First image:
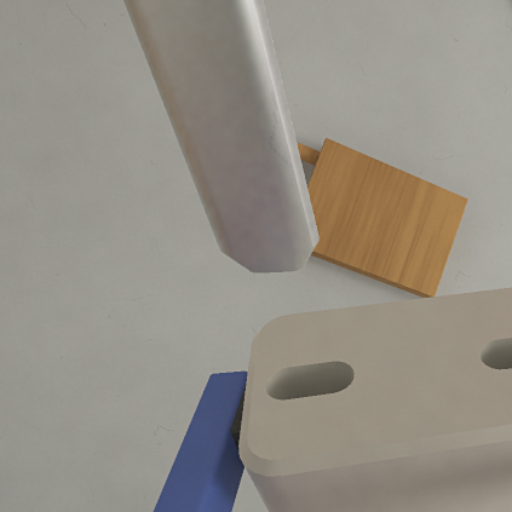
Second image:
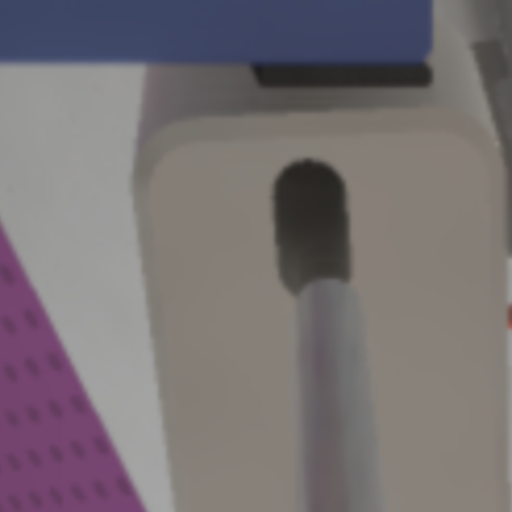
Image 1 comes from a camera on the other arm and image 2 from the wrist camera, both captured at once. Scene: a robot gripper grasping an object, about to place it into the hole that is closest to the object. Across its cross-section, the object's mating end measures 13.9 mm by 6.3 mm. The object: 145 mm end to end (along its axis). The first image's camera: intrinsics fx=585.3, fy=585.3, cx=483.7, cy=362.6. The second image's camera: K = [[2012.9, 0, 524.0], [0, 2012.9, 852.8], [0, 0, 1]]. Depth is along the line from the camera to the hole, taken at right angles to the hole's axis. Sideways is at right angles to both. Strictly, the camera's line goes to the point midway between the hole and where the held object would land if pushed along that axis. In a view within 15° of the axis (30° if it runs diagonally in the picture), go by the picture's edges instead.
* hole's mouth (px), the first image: (310, 380)
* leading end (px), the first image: (276, 264)
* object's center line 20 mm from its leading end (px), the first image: (235, 132)
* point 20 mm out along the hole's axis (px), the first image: (282, 292)
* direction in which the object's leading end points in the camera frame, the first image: [0.00, 0.69, 0.72]
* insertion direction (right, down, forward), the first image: [0.00, 0.69, 0.72]
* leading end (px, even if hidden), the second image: (326, 332)
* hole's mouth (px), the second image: (312, 232)
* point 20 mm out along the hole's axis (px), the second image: (317, 309)
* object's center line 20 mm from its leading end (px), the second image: (333, 427)
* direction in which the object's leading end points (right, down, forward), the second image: [-0.11, -0.62, 0.78]
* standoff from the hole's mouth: 24.7 mm
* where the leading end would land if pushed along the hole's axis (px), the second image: (318, 235)
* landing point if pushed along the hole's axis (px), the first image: (312, 377)

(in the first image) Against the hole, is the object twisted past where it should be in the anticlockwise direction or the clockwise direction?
clockwise

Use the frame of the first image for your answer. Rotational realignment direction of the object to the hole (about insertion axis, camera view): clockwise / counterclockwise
counterclockwise

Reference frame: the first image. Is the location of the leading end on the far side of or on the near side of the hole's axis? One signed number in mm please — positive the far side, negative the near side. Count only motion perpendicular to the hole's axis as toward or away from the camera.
0.6

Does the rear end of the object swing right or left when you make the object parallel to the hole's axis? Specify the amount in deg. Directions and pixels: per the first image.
0°

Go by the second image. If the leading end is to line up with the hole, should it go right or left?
left

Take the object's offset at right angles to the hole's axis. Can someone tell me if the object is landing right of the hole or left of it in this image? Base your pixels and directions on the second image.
It's landing right of it.

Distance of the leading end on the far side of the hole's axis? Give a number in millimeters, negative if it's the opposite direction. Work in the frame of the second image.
0.3
